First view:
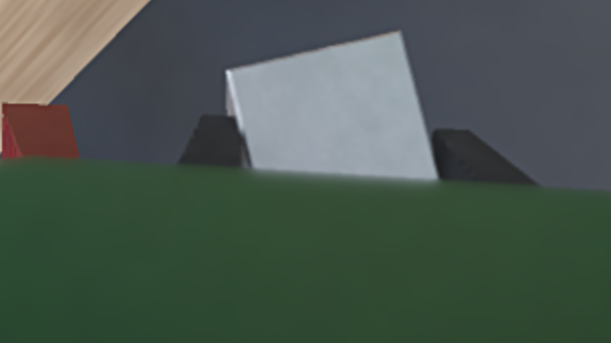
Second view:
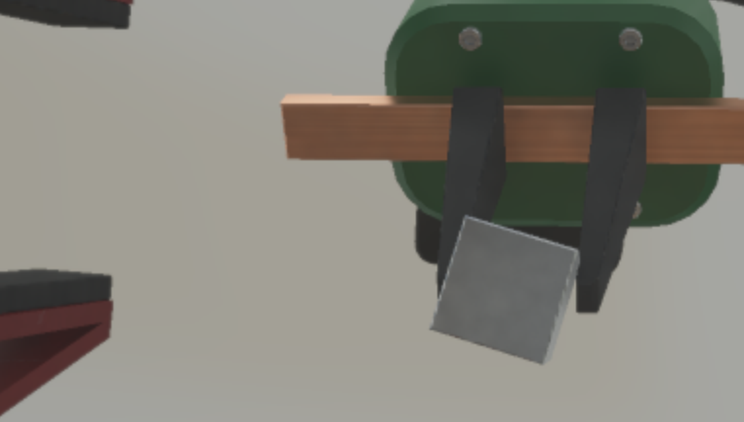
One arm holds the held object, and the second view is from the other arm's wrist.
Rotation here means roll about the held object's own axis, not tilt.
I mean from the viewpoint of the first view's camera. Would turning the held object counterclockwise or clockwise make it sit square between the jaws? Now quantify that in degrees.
clockwise, 16 deg
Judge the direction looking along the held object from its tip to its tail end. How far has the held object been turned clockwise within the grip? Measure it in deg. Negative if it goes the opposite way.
+16
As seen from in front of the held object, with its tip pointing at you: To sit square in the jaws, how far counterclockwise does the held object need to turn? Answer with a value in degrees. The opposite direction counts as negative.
+16
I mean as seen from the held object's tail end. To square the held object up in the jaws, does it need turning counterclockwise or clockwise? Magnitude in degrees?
clockwise, 16 deg
